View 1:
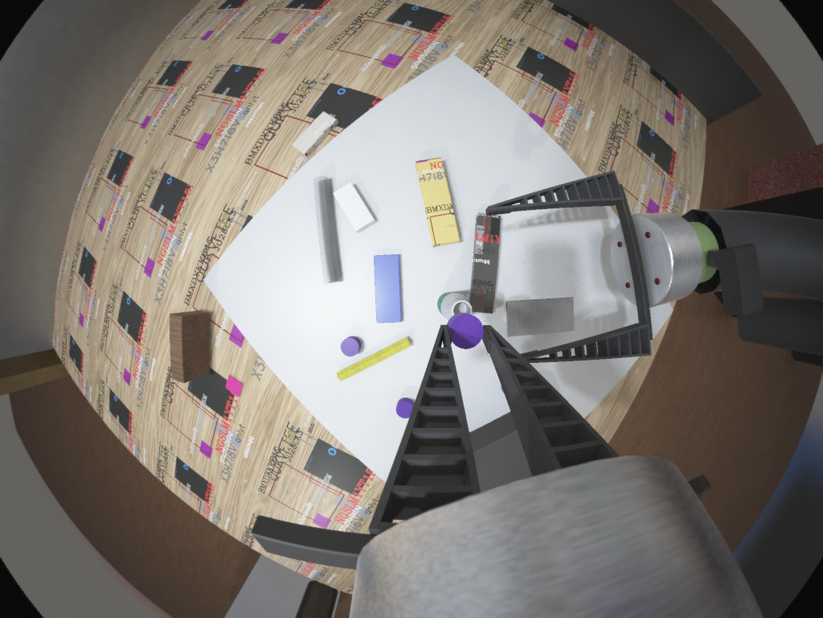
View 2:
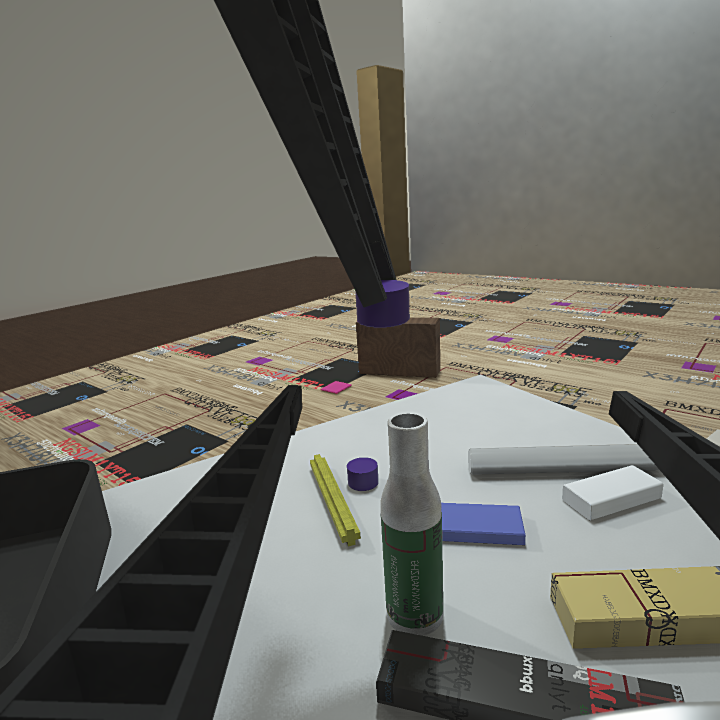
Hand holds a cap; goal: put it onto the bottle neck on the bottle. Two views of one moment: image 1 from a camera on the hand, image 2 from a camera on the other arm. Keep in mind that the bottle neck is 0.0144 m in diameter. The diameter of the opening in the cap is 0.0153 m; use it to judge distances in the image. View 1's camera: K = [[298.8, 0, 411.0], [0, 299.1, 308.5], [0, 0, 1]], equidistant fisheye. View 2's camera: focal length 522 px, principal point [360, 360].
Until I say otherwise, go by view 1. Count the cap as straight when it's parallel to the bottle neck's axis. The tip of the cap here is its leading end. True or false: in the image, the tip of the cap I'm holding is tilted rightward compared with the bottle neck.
False
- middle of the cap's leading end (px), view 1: [462, 329]
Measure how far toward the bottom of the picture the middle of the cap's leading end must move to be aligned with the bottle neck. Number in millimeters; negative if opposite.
-7.8
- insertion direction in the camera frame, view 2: [0.06, 0.95, 0.32]
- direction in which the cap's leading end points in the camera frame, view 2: [0.06, 0.93, 0.36]
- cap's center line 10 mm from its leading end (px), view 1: [465, 331]
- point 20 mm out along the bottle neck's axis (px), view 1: [466, 312]
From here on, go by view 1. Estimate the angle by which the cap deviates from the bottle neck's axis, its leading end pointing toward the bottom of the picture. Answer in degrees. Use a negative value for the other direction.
1
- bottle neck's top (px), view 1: [461, 310]
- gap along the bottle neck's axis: 36.1 mm
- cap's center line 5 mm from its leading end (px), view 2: [382, 305]
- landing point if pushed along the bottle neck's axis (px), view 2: [388, 414]
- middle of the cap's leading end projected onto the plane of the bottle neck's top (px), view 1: [454, 322]
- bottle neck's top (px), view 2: [407, 420]
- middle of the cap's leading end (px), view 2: [383, 319]
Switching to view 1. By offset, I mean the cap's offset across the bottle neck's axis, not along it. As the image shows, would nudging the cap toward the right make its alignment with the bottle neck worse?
No
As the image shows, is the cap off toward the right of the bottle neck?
No
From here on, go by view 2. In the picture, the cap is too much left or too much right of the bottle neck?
Too much left
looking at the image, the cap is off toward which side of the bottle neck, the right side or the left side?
the left side
